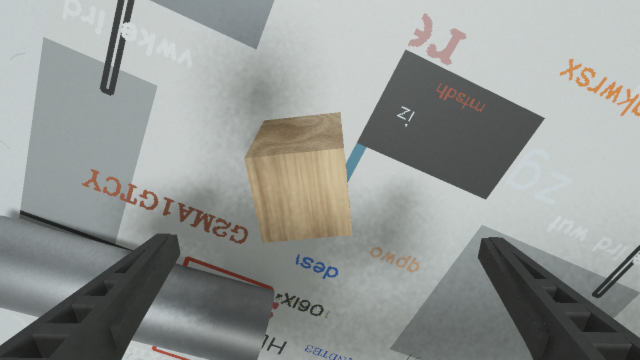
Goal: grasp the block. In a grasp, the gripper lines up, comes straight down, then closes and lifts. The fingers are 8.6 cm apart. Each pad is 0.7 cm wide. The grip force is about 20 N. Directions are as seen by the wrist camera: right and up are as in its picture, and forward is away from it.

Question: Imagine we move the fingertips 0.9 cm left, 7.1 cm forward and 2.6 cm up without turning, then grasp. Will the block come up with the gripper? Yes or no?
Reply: Yes

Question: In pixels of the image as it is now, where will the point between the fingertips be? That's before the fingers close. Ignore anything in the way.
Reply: [304, 163]

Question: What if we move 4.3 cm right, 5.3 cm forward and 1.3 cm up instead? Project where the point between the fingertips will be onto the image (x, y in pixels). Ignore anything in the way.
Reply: [427, 193]

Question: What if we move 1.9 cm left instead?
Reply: [261, 245]
